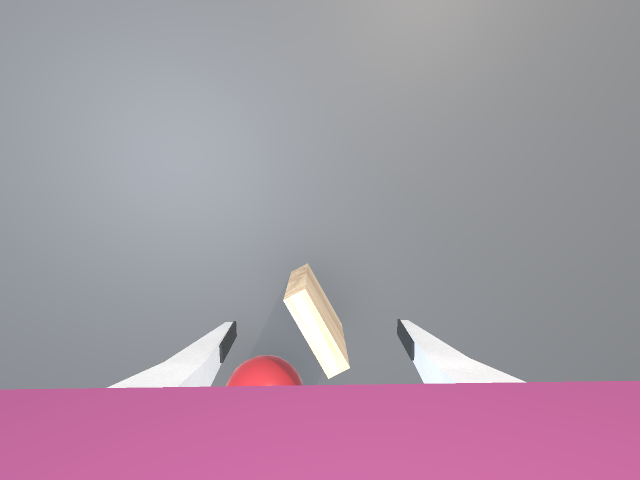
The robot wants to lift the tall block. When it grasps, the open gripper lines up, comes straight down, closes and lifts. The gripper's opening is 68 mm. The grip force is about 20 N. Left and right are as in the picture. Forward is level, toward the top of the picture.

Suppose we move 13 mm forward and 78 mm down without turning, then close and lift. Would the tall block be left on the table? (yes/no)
yes
